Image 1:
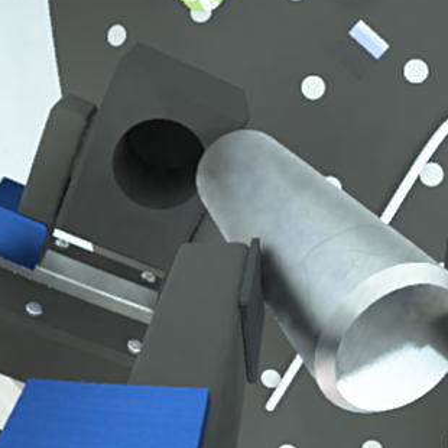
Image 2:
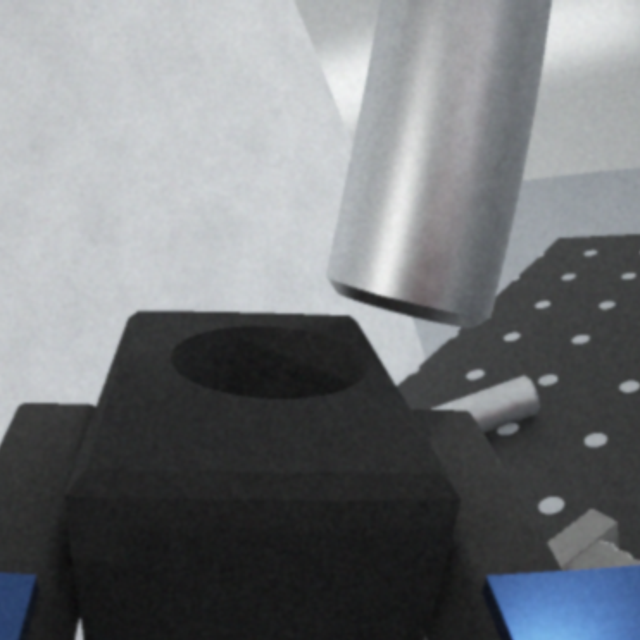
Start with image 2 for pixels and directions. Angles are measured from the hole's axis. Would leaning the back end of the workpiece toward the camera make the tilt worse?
No
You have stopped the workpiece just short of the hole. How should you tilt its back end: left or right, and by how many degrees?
Left, 8°
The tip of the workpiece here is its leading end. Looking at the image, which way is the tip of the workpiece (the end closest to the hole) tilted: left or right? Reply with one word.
left
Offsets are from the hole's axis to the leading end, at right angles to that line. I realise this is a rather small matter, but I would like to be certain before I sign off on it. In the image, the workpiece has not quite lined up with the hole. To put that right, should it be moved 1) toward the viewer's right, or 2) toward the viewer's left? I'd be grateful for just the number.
2
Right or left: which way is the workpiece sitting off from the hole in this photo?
right
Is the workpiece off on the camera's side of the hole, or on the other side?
the other side
